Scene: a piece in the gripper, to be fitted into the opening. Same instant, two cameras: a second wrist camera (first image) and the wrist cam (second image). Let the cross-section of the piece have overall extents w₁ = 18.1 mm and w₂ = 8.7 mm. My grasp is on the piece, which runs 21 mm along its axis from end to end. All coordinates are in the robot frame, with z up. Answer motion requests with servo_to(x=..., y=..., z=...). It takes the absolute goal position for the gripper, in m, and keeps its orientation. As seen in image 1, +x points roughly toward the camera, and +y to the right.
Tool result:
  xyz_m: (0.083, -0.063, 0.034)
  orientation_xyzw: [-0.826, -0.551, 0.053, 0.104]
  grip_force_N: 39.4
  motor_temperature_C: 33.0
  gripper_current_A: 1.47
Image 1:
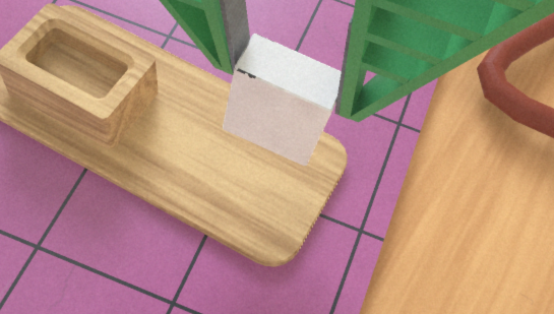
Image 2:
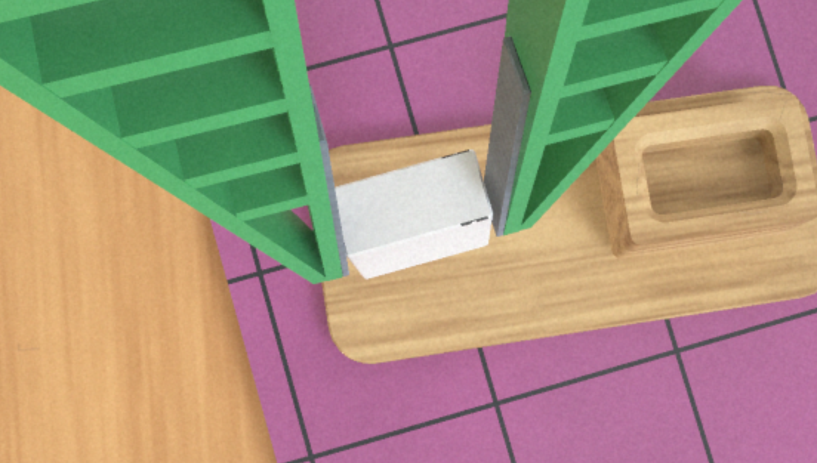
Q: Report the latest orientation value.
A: [-0.826, -0.551, 0.053, 0.104]

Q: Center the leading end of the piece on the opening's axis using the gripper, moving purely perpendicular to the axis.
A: servo_to(x=0.064, y=-0.104, z=0.034)

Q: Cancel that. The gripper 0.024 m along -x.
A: servo_to(x=0.059, y=-0.063, z=0.034)
